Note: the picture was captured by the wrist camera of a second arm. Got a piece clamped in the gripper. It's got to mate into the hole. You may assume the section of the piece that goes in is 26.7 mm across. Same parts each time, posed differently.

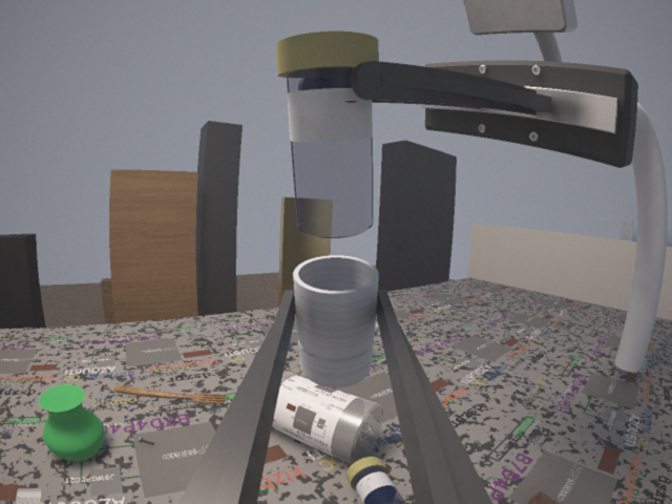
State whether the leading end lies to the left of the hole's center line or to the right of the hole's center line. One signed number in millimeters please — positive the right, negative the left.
0
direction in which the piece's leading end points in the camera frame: [0.04, 0.90, 0.43]
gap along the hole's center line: 18 mm

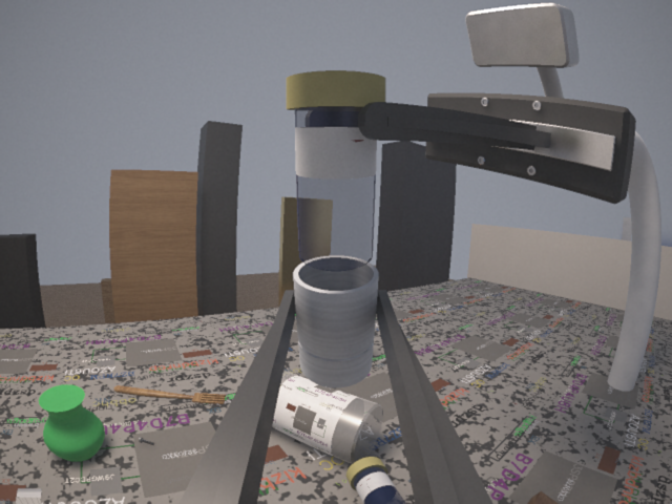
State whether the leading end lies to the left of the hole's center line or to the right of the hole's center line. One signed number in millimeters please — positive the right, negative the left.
0
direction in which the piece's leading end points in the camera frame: [0.00, 0.92, 0.38]
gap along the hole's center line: 6 mm

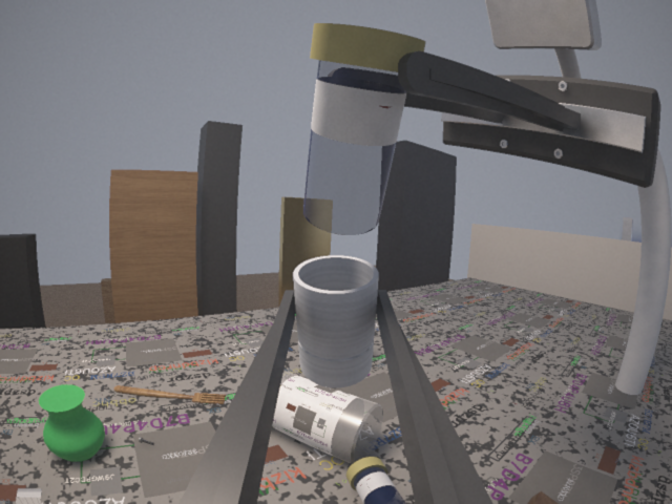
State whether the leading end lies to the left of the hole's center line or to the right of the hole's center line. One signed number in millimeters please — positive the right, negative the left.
+2
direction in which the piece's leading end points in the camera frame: [-0.13, 0.80, 0.59]
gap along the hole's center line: 21 mm

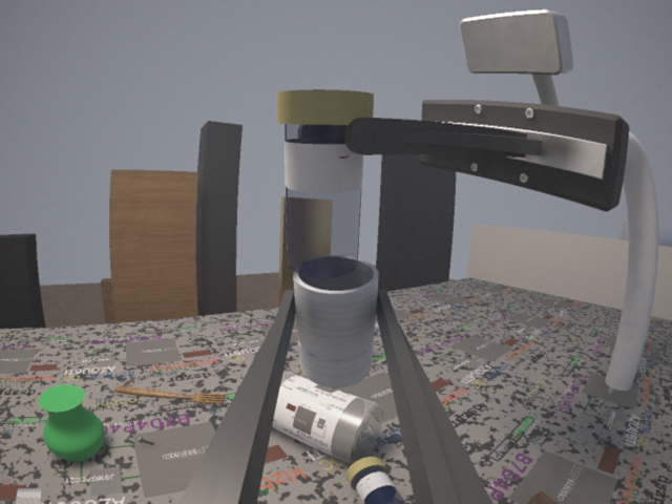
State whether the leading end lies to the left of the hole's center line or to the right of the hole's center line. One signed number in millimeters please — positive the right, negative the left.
-5
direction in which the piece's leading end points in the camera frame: [-0.02, 0.91, 0.42]
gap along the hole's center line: 2 mm

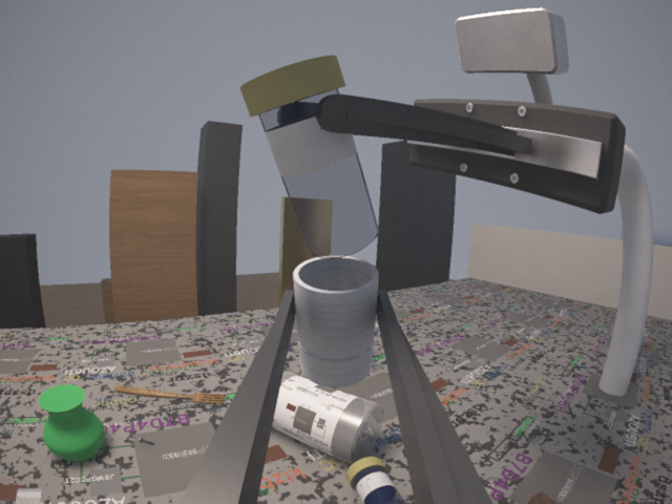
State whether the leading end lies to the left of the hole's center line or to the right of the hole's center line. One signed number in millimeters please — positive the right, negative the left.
+3
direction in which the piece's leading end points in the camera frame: [0.29, 0.84, 0.45]
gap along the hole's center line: 12 mm

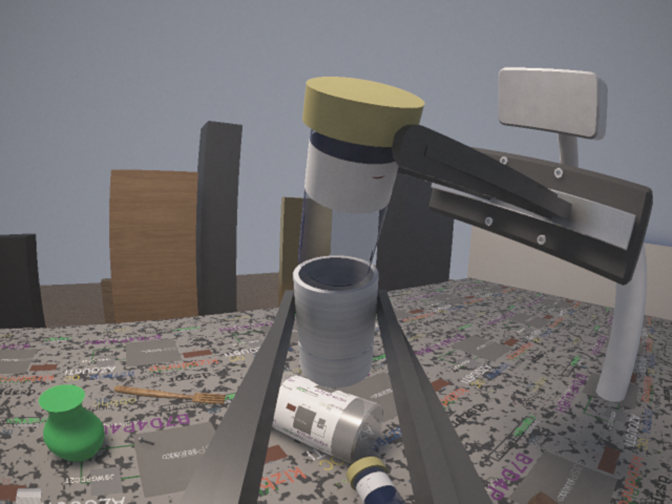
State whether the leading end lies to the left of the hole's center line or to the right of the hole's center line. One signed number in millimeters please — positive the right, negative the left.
-1
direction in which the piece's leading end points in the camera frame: [-0.14, 0.75, 0.65]
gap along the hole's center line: 4 mm
